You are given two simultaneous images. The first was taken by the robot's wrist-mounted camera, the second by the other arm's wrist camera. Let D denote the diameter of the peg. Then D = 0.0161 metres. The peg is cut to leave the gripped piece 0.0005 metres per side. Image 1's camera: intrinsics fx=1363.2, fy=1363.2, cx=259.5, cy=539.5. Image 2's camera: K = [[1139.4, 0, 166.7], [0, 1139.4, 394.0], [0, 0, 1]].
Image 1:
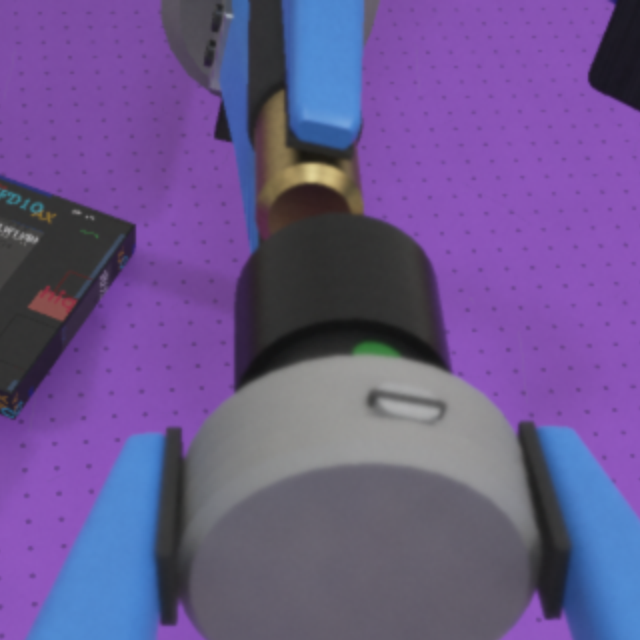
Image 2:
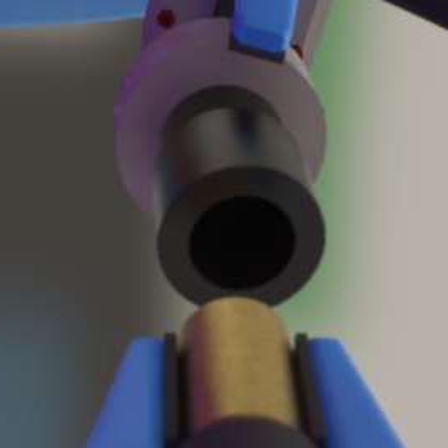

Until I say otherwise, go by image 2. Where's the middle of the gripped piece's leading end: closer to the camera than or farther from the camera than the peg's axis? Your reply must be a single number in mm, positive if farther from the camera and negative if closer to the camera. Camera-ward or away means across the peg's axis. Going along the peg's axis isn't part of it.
-1.9
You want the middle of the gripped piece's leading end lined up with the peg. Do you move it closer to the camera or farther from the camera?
Farther
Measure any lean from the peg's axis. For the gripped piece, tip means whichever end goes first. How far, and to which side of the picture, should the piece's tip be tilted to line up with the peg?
3° to the left
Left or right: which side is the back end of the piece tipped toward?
Left
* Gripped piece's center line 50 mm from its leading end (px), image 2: (215, 117)
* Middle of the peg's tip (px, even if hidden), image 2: (233, 340)
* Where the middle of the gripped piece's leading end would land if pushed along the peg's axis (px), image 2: (251, 326)
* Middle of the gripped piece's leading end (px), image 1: (336, 300)
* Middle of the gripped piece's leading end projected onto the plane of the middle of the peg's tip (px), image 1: (329, 208)
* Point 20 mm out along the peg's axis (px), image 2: (227, 270)
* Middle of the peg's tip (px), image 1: (309, 220)
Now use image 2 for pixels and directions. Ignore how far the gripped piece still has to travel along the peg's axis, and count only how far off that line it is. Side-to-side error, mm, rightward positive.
2.8 mm
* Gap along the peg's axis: 24.4 mm
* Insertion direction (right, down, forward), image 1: [0.00, -0.67, 0.74]
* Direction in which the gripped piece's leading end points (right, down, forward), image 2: [0.05, 0.59, -0.80]
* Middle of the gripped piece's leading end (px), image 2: (242, 244)
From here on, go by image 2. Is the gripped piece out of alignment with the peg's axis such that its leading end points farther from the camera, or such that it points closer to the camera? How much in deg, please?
Farther, 1°
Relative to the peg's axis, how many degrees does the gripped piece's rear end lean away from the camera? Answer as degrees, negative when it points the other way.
-1
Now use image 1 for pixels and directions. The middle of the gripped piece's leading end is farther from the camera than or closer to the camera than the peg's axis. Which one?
Closer
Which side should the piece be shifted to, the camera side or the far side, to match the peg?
The far side, 1.7 mm.
